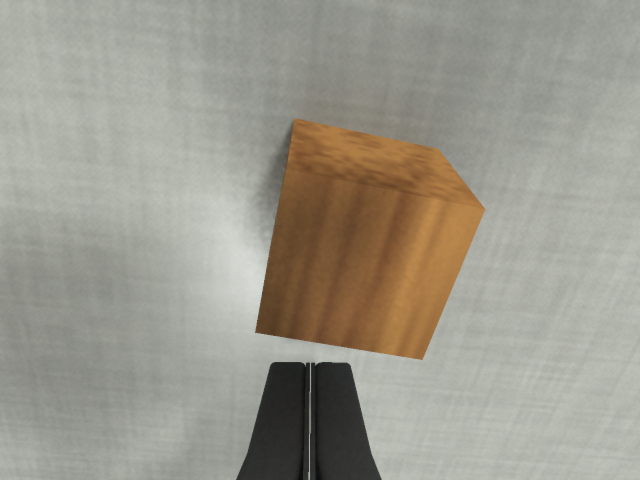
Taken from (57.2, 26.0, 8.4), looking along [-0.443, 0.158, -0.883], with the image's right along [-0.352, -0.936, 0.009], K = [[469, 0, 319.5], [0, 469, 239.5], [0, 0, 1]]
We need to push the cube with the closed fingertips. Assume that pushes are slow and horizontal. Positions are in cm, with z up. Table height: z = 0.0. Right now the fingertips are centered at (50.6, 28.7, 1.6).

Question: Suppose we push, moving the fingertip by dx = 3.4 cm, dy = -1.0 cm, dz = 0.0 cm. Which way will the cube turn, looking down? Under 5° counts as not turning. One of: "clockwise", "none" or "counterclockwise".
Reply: clockwise

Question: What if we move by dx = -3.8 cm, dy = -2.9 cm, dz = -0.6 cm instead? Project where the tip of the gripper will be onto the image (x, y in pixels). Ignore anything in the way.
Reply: (484, 448)

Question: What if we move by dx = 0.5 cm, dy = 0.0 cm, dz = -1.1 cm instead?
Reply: (302, 339)
